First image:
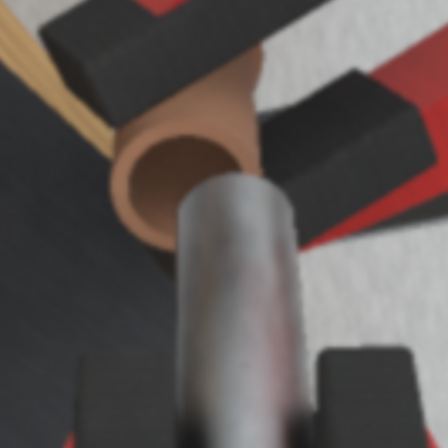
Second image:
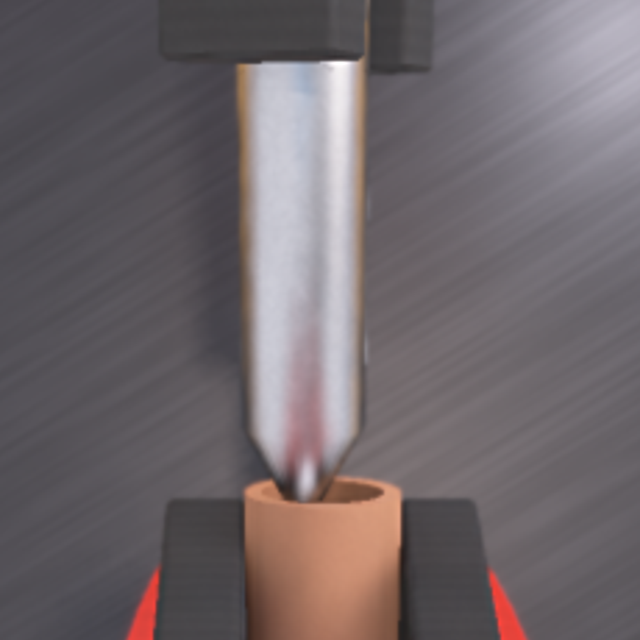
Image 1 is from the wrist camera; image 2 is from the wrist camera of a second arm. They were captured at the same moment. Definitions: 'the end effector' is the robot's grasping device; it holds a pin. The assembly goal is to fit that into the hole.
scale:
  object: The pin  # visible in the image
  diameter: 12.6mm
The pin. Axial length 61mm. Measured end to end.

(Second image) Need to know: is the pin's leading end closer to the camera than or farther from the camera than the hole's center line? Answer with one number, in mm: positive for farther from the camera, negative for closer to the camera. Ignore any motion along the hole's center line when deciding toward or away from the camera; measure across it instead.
-4.7

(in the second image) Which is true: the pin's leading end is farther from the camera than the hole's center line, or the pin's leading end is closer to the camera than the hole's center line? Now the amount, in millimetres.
4.7 mm closer

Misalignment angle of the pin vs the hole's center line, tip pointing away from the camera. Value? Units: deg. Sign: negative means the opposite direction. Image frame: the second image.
-0.2
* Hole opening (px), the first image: (186, 187)
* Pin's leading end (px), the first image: (233, 189)
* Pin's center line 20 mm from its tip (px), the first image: (238, 290)
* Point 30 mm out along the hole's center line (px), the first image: (188, 345)
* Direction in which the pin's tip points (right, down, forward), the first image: [0.00, -0.61, 0.79]
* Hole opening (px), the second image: (322, 491)
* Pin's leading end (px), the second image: (303, 499)
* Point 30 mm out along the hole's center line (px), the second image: (324, 196)
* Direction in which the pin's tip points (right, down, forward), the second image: [0.00, 0.97, 0.23]
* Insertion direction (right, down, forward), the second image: [0.00, 0.97, 0.23]
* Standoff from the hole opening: 0.2 mm
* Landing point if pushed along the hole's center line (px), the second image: (303, 500)
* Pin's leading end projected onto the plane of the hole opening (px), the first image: (233, 188)
